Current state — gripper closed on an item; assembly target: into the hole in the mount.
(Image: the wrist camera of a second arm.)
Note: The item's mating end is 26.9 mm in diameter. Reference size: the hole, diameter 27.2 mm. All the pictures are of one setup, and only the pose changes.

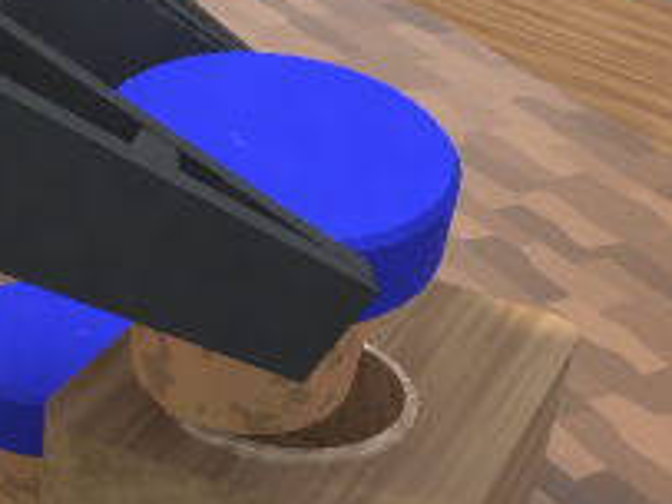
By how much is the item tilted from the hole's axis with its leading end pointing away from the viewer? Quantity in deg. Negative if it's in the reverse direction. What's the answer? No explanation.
8
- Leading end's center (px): (241, 361)
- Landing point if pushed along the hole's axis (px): (239, 379)

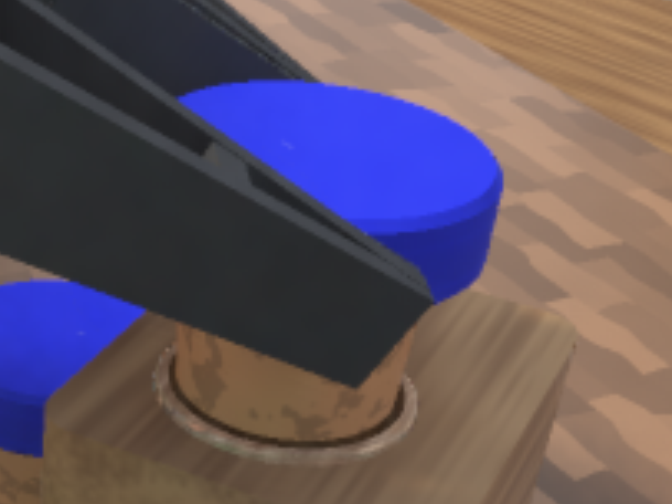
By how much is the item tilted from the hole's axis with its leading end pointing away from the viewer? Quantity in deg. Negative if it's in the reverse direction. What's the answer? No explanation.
0
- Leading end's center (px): (285, 380)
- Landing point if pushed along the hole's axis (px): (285, 382)

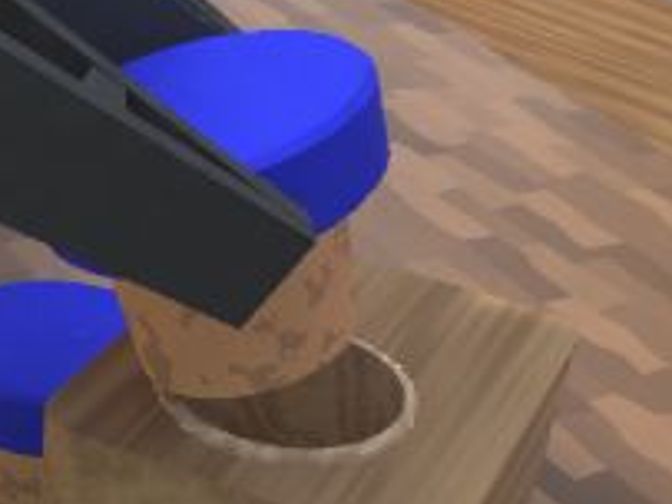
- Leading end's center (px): (248, 335)
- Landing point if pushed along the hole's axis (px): (244, 367)
